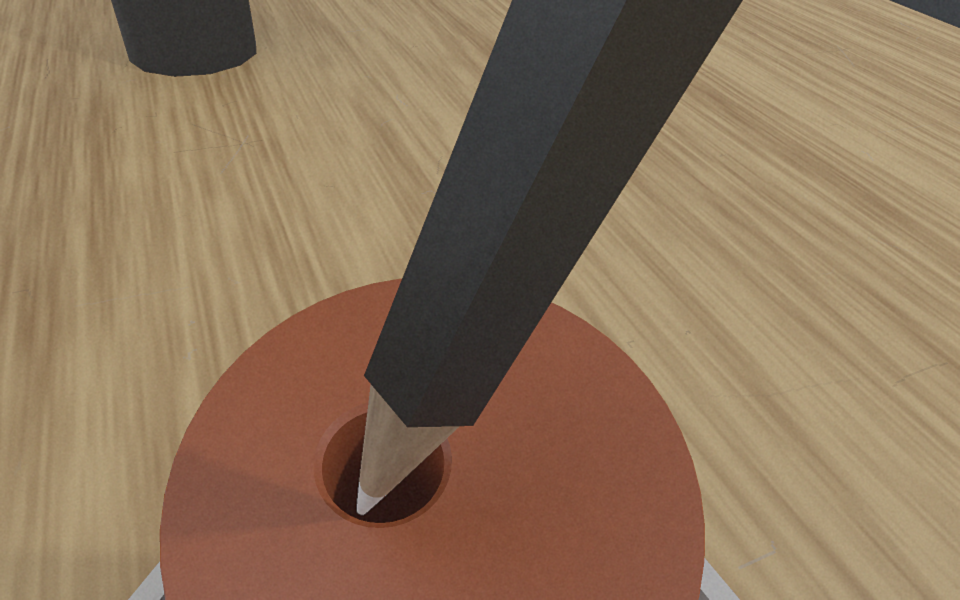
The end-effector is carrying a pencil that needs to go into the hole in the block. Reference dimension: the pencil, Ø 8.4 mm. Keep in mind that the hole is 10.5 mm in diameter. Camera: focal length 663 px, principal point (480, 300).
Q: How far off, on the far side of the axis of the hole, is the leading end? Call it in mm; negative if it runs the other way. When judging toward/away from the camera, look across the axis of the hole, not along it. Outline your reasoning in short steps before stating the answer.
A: Leading end at (361, 509), hole at (383, 459)
Gap along the axis ≈ 0.9 mm
Pushed straight in, it lands at (362, 513)
Its miss has a component of 50.0 px closer to the camera
Scale that way ≈ 11.31 px/mm
Offset = 50.0 / 11.31 = 4.4 mm
Final answer: -4.4
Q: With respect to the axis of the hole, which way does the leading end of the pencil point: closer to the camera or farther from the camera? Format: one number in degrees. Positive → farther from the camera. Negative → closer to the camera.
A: -3
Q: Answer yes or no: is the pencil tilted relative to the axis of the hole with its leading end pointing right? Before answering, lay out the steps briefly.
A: Leading end at (361, 509)
30 mm back along its center line: (499, 238)
If it were straight, that would be at (322, 258)
The difference has a component of 181.3 px right
At about 20.85 px/mm, that's 181.3 / 20.85 = 8.7 mm
Its back end leans asin(8.7 / 30) = 17° that way, so its leading end points left
Final answer: no
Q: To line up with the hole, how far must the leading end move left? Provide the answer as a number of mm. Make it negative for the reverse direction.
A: -2.2
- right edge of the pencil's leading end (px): (366, 509)
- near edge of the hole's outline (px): (391, 519)
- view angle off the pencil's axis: 29°
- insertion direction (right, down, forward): [-0.08, 0.62, 0.78]
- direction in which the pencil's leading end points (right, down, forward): [-0.35, 0.67, 0.66]
